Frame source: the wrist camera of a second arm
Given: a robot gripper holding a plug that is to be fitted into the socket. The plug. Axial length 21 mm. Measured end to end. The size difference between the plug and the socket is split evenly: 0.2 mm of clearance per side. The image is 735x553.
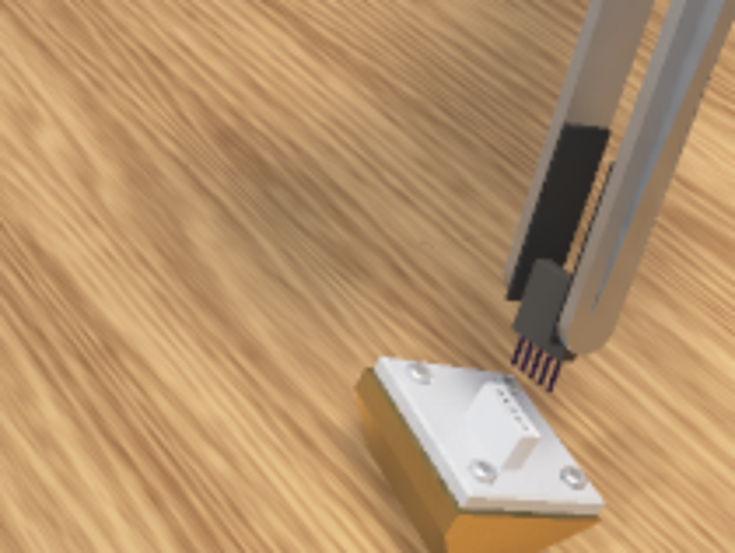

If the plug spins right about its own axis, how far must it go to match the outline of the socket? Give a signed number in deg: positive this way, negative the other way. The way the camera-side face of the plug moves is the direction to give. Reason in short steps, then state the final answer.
Across its tip, its midline runs from [511, 364] to [550, 391]
Matched to the socket, that would run from [514, 364] to [548, 391]
So it's rolled about 6° right
=> -6
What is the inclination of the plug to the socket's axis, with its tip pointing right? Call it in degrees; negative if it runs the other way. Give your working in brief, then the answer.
Tip at [531, 378]
20 mm back along its center line: [567, 276]
If it were straight, that would be at [587, 290]
The difference has a component of 24.4 px left
At about 5.67 px/mm, that's 24.4 / 5.67 = 4.3 mm
Its back end leans asin(4.3 / 20) = 12° that way, so its tip points right
=> 12
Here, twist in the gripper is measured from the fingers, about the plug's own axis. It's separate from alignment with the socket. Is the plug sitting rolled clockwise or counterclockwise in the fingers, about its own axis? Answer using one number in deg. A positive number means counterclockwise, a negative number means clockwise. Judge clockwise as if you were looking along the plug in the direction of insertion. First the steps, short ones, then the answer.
Across its tip, its midline runs from [511, 364] to [550, 391]
Square in the fingers, that would run from [515, 364] to [547, 391]
So it's rolled about 8° counterclockwise
=> 8
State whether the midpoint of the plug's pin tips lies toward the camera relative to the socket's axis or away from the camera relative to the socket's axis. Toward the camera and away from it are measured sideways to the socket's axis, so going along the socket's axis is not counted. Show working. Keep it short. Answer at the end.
Tip at [531, 378], socket at [512, 409]
Gap along the axis ≈ 9.4 mm
Pushed straight in, it lands at [505, 417]
Its miss has a component of 10.7 px toward the camera
Scale that way ≈ 2.44 px/mm
Offset = 10.7 / 2.44 = 4.4 mm
=> toward
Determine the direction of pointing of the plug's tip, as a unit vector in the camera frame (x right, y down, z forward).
[-0.34, 0.92, 0.21]
